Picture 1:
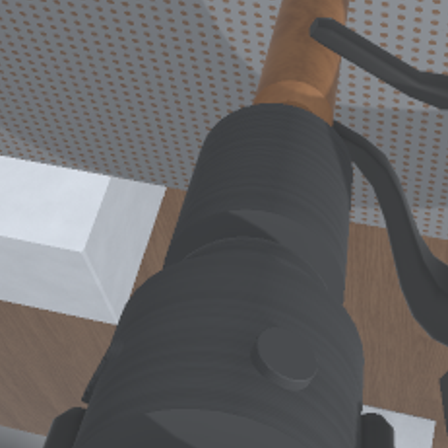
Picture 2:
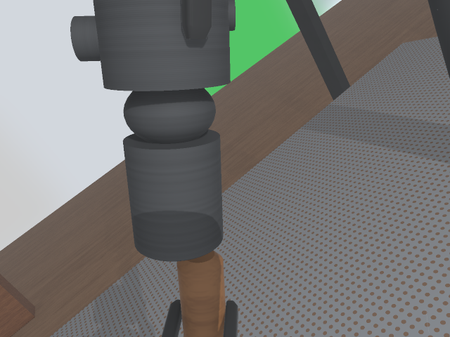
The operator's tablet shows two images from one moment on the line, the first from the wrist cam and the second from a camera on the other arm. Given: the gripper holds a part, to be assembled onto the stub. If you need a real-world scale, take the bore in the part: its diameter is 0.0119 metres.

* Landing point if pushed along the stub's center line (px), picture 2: (181, 257)
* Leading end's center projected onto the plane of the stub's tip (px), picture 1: (279, 150)
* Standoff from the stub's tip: 5.1 mm
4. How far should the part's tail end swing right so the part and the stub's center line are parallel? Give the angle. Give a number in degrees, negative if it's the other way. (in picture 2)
-1
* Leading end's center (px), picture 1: (275, 170)
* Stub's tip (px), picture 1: (290, 124)
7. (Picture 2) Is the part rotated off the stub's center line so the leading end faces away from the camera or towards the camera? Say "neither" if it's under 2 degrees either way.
neither
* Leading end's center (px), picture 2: (179, 238)
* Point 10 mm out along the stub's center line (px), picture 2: (196, 217)
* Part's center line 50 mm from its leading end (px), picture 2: (163, 11)
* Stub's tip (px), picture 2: (199, 254)
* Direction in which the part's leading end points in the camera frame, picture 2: [0.03, 0.95, 0.31]
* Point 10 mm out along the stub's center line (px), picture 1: (281, 164)
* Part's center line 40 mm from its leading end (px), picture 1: (233, 384)
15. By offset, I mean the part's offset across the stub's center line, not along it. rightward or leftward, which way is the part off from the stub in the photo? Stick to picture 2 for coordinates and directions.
leftward
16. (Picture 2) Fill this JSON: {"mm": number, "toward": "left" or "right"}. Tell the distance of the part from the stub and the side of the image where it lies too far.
{"mm": 4.5, "toward": "left"}
